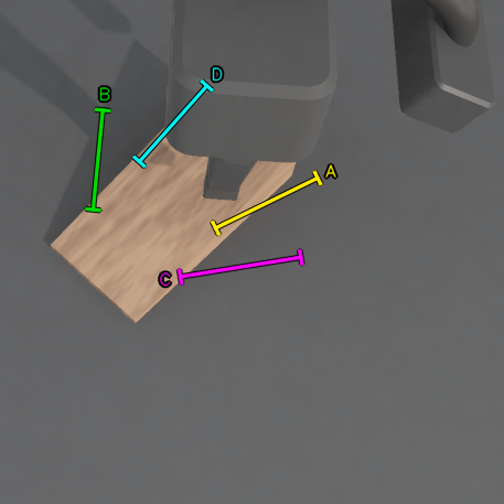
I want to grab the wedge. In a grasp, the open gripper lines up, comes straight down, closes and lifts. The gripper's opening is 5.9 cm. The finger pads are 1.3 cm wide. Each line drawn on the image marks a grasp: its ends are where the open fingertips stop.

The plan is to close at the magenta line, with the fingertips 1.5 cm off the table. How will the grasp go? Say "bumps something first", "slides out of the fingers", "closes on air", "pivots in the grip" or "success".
closes on air
